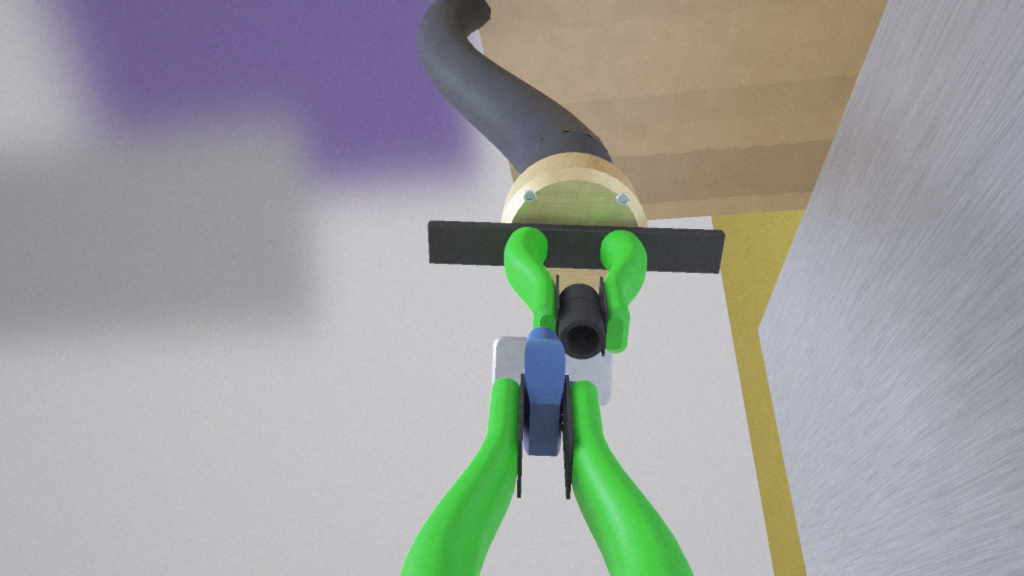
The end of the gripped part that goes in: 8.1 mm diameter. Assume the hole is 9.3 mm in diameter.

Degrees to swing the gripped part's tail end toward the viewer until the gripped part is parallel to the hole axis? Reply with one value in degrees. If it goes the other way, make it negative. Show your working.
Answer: If it were straight, the gripped part would be seen about 30° from end-on
It's seen about 32° from end-on
Its tail end leans 32 - 30 = 2° away from the viewer, so its tip points toward the viewer
=> 2

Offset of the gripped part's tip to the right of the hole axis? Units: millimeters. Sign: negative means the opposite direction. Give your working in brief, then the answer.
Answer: Tip at (542,338), hole at (582,340)
Gap along the axis ≈ 0.6 mm
Pushed straight in, it lands at (542,337)
Its miss has a component of 39.8 px to the left
Scale that way ≈ 3.71 px/mm
Offset = 39.8 / 3.71 = 10.7 mm
=> -10.7

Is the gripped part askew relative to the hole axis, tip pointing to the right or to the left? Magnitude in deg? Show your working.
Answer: Tip at (542,338)
30 mm back along its center line: (543,408)
If it were straight, that would be at (540,405)
The difference has a component of 2.7 px to the right
At about 4.41 px/mm, that's 2.7 / 4.41 = 0.6 mm
Its tail end leans asin(0.6 / 30) = 1° that way, so its tip points to the left
=> 1° left

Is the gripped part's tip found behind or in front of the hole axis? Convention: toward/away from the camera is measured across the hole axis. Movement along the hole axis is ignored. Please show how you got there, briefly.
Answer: Tip at (542,338), hole at (582,340)
Gap along the axis ≈ 0.6 mm
Pushed straight in, it lands at (542,337)
Its miss has a component of 3.5 px toward the viewer
Scale that way ≈ 3.22 px/mm
Offset = 3.5 / 3.22 = 1.1 mm
=> in front
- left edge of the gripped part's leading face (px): (528,339)
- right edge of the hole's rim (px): (599,339)
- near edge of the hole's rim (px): (582,325)
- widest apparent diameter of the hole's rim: 34 px
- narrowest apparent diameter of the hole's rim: 30 px
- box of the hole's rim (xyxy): [565, 325, 599, 354]
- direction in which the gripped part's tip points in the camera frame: [0.03, -0.45, 0.89]
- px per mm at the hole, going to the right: 3.7
